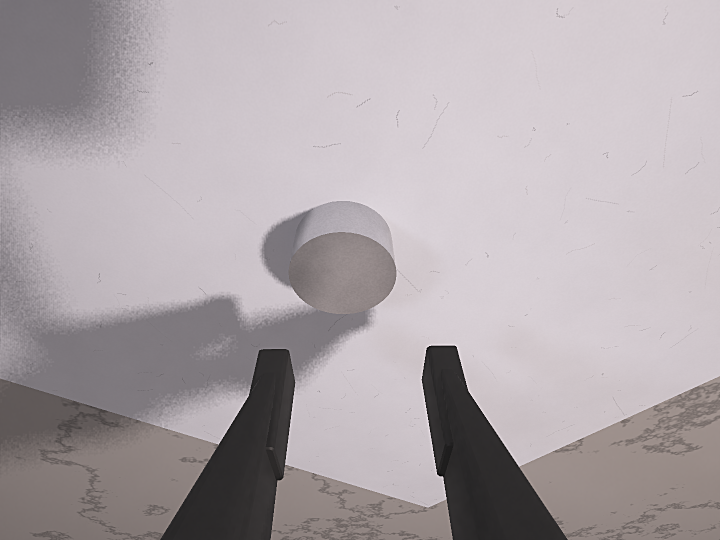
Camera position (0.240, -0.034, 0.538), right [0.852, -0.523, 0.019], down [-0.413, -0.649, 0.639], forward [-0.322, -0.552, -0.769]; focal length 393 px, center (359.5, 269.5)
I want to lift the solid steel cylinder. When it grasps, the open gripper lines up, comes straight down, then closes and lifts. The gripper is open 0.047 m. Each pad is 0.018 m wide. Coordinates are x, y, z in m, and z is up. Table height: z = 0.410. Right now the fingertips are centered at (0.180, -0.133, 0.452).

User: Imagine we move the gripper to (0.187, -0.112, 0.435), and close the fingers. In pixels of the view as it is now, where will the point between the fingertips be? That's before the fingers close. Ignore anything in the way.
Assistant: (343, 287)

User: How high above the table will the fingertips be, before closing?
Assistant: 0.025 m

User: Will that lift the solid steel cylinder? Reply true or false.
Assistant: false

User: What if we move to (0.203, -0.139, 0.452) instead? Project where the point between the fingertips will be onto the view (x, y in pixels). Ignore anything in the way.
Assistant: (424, 351)

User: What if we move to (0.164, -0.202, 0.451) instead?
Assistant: (405, 450)

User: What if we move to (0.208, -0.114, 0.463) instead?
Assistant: (406, 329)

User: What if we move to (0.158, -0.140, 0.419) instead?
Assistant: (324, 328)

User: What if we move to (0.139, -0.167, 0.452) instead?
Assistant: (320, 435)

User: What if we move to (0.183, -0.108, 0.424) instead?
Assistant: (329, 265)
